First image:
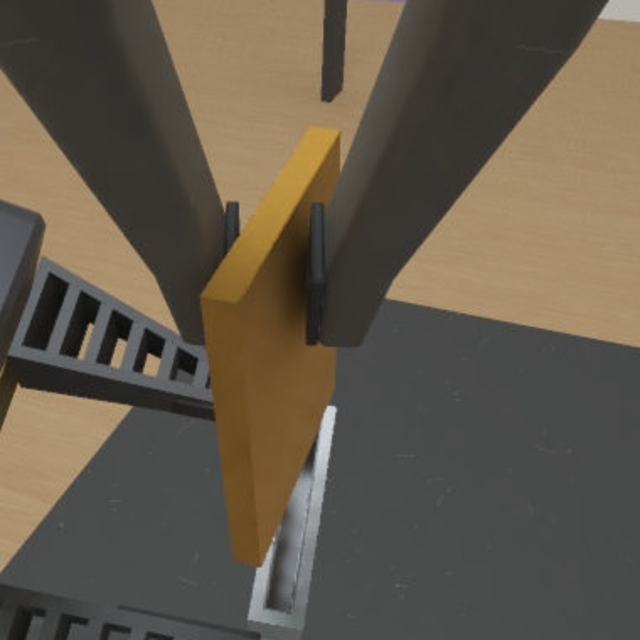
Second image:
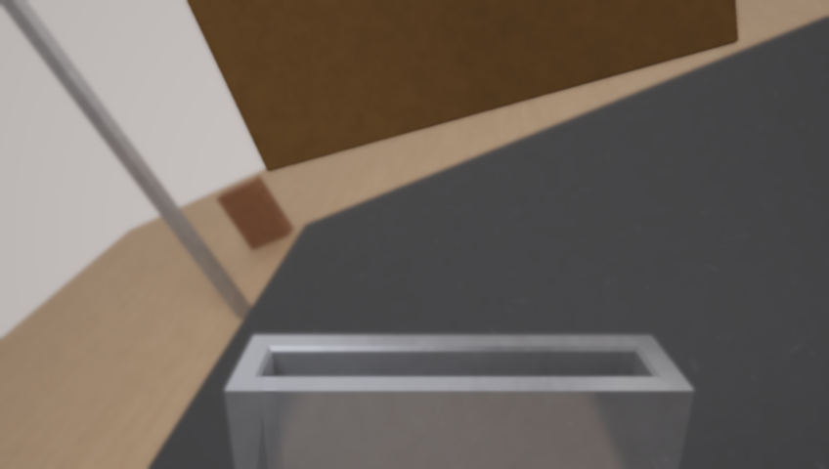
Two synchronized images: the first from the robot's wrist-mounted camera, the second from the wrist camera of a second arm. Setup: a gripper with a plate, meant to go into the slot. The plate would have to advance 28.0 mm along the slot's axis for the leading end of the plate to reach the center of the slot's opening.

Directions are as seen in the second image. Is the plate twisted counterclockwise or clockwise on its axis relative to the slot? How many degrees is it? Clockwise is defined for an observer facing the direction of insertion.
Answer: clockwise, 10°
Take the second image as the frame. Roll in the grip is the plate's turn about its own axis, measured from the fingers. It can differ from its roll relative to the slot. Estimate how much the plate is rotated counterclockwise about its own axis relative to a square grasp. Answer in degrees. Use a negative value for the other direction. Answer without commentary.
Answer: -19
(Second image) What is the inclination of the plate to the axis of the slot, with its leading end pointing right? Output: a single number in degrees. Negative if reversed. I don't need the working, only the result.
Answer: +18
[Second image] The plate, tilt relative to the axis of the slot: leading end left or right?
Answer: right
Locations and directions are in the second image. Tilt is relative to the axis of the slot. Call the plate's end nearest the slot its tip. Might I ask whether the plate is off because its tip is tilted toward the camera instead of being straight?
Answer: No
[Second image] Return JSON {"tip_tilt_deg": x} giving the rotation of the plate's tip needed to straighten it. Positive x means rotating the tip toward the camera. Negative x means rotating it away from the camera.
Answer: {"tip_tilt_deg": 8}
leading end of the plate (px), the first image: [289, 466]
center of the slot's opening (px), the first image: [294, 506]
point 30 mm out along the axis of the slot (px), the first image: [301, 458]
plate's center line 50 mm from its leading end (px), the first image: [280, 241]
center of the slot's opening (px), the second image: [455, 360]
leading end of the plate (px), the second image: [477, 107]
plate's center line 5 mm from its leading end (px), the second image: [462, 53]
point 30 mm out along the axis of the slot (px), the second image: [463, 82]
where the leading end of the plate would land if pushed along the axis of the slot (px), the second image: [467, 371]
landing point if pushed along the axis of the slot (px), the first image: [284, 509]
